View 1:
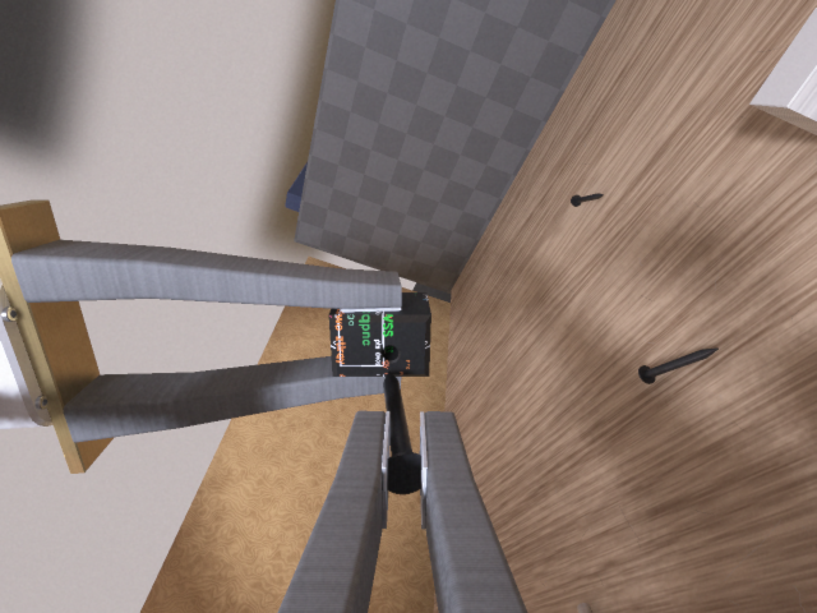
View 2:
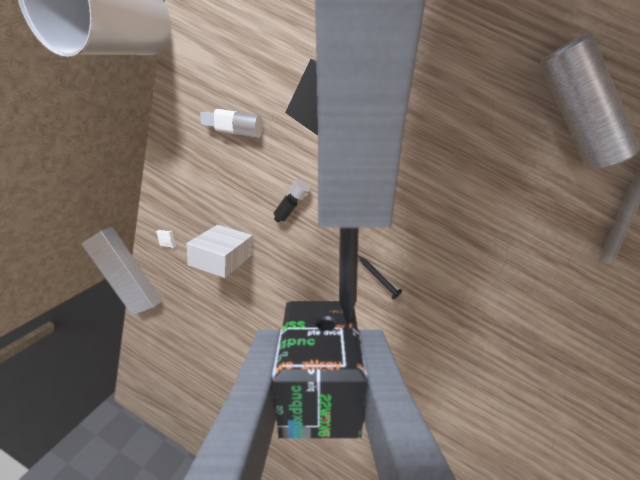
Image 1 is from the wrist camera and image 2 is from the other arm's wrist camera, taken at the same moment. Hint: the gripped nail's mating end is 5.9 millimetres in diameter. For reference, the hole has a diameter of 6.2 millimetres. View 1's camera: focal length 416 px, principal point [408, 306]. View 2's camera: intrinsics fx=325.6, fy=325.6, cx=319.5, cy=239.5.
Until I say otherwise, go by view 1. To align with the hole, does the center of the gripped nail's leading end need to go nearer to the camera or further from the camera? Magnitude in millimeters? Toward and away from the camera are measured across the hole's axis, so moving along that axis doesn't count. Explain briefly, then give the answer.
View 1: tip at [389, 371], hole at [390, 354]
View 2: tip at [347, 322], hole at [326, 323]
Let g be the gap along the axis, d the offset away from view 1's camera, and s the offset to the right in view 1
s ≈ -0.1 mm
In view 1 it looks 6.5 mm out along the axis: 0.46 g + 0.89 d = 6.5
In view 2 it looks 0.3 mm out along the axis: 0.78 g + 0.63 s = 0.3
Solving: g = 0.5 mm, d = 7.1 mm
Answer: 7.1 mm nearer

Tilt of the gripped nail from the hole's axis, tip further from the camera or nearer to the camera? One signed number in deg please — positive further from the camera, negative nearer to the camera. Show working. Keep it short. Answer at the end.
If it were straight, the gripped nail would be seen about 30° from end-on
It's seen about 30° from end-on
Its rear end leans 30 - 30 = 0°
Answer: 0

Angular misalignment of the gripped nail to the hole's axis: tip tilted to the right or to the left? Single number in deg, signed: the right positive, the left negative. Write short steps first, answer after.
Tip at [389, 371]
50 mm back along its center line: [403, 465]
If it were straight, that would be at [386, 468]
The difference has a component of 17.5 px to the right
At about 3.81 px/mm, that's 17.5 / 3.81 = 4.6 mm
Its rear end leans asin(4.6 / 50) = 5° that way, so its tip points to the left
Answer: -5

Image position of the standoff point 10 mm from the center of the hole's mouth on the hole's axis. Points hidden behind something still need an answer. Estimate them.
[389, 367]

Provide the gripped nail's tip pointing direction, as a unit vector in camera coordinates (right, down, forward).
[-0.12, -0.35, 0.93]

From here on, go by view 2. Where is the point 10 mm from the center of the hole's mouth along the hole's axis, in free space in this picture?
[326, 298]

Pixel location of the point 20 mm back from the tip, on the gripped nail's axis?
[348, 268]

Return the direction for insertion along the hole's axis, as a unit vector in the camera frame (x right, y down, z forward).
[0.00, 0.91, 0.42]

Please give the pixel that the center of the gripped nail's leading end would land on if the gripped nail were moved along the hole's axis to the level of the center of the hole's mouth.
[347, 324]

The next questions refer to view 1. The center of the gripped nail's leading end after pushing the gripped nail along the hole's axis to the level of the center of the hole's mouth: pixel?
[389, 371]

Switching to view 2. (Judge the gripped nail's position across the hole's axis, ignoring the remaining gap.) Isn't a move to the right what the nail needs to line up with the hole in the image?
No

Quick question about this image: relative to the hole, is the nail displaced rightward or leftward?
It's displaced rightward.

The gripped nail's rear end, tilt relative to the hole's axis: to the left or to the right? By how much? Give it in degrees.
1° left

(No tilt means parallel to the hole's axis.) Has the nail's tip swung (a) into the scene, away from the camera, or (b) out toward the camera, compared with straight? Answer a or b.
b
